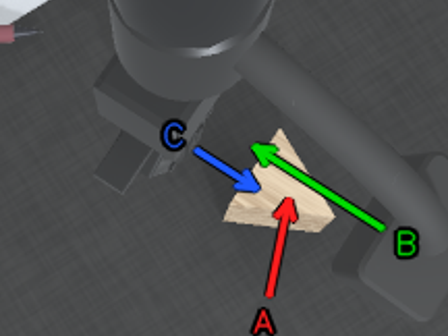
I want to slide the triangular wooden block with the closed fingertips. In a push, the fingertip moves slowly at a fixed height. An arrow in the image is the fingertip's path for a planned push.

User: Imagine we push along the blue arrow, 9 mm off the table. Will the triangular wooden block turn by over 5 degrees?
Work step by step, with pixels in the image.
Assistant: The push goes from (197, 150) to (255, 188).
In the image, it goes mostly right.
The center of mass is at (275, 192). Projected to the push's height, it's at (272, 197).
The push's line passes through the center of mass.
Pushing right, through the center of mass, slides it with almost no turn.
Answer: No.
